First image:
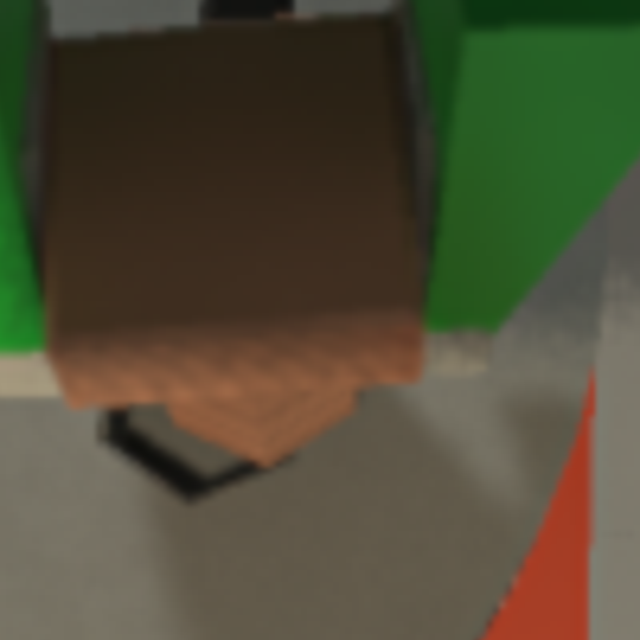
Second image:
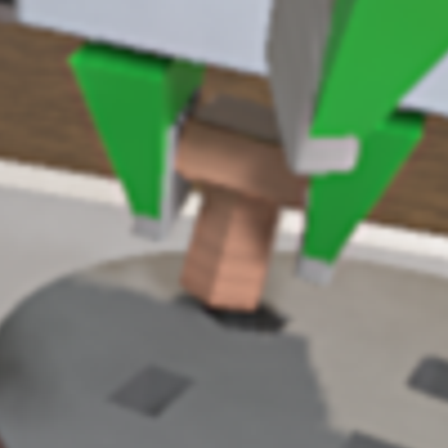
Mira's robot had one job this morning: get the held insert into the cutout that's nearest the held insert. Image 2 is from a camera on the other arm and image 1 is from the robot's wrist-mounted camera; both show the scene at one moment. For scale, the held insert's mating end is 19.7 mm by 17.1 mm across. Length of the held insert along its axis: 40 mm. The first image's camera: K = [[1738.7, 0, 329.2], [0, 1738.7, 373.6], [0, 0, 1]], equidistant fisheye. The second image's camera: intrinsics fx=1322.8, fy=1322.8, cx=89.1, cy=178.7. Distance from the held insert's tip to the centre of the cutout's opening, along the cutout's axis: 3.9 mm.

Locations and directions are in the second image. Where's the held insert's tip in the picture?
(220,290)

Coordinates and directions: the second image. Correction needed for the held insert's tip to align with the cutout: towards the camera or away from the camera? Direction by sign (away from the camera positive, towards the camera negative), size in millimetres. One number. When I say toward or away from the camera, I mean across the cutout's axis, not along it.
0

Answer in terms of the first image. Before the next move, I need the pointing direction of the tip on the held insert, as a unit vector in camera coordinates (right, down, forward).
[0.04, 0.39, 0.92]

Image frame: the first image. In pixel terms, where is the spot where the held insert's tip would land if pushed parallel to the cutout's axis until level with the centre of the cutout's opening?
(262,387)

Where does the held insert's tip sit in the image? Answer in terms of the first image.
(262,372)

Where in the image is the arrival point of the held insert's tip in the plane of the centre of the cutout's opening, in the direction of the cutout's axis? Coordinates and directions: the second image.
(217,306)

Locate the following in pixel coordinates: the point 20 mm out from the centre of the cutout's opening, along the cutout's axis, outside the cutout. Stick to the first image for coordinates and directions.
(191,311)

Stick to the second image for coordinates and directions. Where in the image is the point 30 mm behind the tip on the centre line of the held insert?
(253,164)

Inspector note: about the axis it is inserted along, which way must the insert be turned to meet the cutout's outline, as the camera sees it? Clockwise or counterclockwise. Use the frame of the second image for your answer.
clockwise

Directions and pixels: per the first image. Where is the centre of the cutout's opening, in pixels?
(200,397)

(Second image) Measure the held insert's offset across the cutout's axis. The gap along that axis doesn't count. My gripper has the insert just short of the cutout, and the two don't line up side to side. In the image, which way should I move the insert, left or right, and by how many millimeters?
Right, 6 mm

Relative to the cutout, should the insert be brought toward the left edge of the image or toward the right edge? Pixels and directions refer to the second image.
It should be brought toward the right edge.

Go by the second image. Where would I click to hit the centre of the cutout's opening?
(244,313)

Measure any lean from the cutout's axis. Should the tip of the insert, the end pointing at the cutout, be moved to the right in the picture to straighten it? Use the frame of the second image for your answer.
Yes

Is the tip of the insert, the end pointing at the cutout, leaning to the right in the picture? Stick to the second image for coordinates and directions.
No

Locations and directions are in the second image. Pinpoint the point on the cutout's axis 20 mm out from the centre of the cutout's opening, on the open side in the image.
(261,228)

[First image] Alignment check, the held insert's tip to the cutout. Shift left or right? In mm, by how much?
Left, 6 mm

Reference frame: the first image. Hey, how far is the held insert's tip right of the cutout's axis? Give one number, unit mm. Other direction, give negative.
6

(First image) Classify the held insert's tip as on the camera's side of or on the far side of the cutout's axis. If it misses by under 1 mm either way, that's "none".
none

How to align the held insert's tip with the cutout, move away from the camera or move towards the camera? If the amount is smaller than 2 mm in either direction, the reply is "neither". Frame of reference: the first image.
neither
